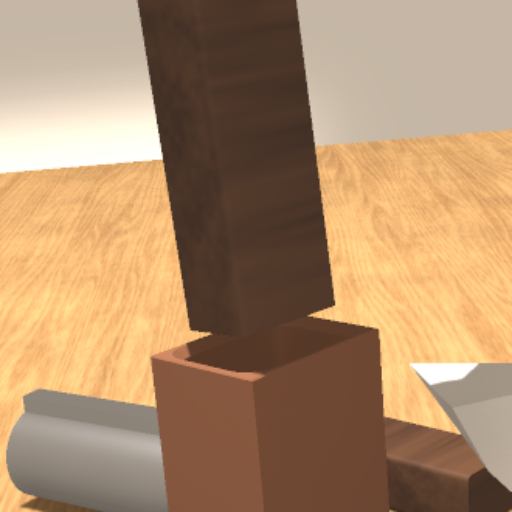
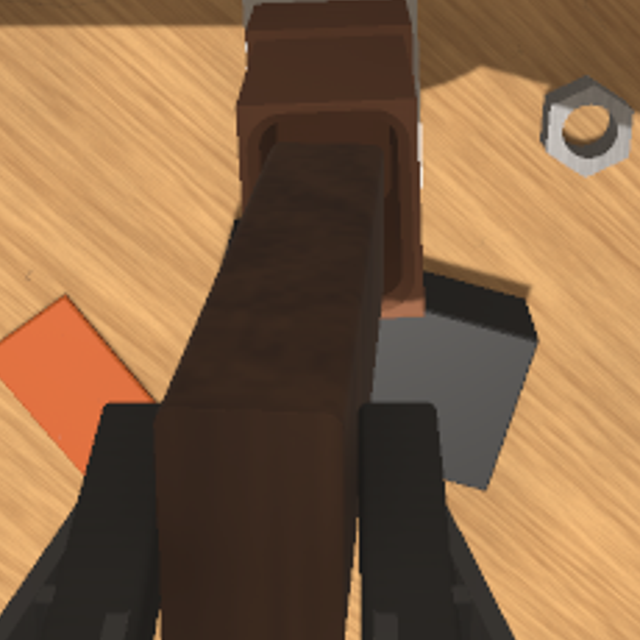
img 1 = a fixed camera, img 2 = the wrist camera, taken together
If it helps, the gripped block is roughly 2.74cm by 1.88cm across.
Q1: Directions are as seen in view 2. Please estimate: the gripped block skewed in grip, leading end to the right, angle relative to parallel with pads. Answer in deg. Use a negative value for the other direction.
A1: 4

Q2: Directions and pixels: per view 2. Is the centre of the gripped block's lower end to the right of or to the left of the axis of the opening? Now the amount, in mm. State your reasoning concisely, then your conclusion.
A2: Leading end at (327, 222), opening at (331, 214)
Gap along the axis ≈ 5.2 mm
Pushed straight in, it lands at (327, 211)
Its miss has a component of 4.1 px to the left
Scale that way ≈ 5.87 px/mm
Offset = 4.1 / 5.87 = 0.7 mm
So: 0.7 mm left

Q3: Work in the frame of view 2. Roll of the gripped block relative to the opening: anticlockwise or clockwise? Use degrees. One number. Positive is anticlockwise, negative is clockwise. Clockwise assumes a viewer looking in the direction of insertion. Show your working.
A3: Across its leading end, its midline runs from (271, 220) to (383, 223)
Matched to the opening, that would run from (271, 223) to (383, 221)
So it's rolled about 3° clockwise
So: -3
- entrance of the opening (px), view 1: (265, 341)
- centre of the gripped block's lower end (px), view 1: (263, 317)
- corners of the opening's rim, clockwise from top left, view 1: (173, 353), (277, 315), (356, 330), (252, 371)
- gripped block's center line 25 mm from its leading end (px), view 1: (246, 201)
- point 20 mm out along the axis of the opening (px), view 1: (258, 250)
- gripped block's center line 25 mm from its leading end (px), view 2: (312, 282)
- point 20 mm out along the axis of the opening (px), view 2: (330, 258)
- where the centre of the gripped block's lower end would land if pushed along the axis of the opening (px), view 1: (265, 340)

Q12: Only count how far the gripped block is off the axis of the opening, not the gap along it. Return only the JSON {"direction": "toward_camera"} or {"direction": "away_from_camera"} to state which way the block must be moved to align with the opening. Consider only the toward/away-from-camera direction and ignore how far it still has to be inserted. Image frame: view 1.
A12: {"direction": "toward_camera"}

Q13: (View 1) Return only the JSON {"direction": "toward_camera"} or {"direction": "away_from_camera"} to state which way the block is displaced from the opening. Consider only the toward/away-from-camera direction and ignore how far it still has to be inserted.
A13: {"direction": "away_from_camera"}
